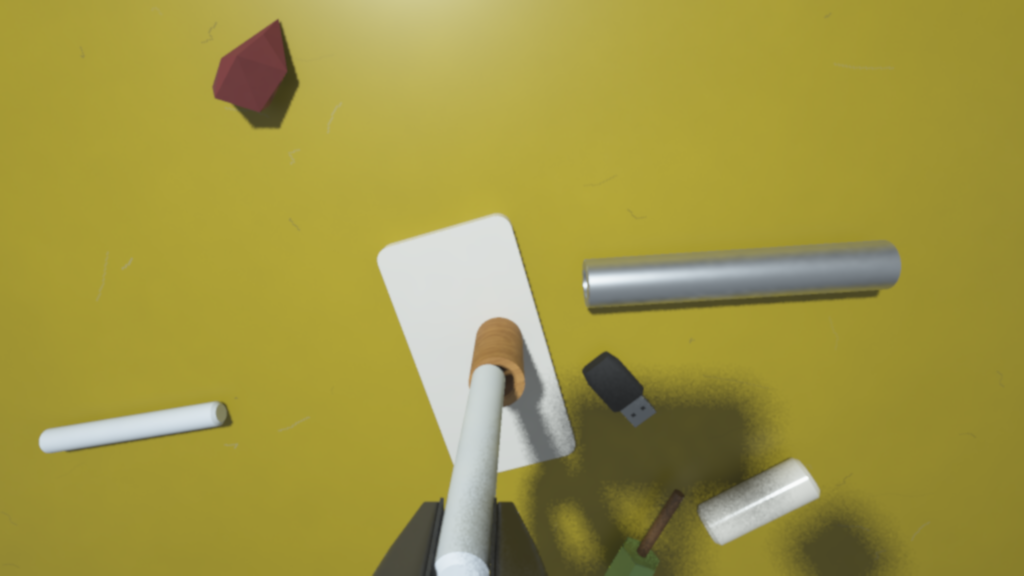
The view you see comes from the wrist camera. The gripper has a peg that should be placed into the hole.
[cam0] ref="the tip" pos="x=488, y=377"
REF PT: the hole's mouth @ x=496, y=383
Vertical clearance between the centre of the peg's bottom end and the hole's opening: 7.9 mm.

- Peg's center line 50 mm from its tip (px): x=475, y=472
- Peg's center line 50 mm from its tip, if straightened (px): x=480, y=470
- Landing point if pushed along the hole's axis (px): x=489, y=367

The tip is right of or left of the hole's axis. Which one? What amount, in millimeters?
Left, 2.8 mm

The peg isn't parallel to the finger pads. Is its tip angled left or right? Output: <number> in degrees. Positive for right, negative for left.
1
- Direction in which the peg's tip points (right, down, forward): [0.03, -0.31, 0.95]

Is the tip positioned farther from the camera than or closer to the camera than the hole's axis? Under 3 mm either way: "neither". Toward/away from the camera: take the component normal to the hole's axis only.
Closer

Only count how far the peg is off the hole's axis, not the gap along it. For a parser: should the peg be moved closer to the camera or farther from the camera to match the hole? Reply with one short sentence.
It should be moved farther from the camera.
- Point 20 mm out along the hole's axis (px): x=494, y=412
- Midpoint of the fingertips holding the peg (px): x=469, y=517
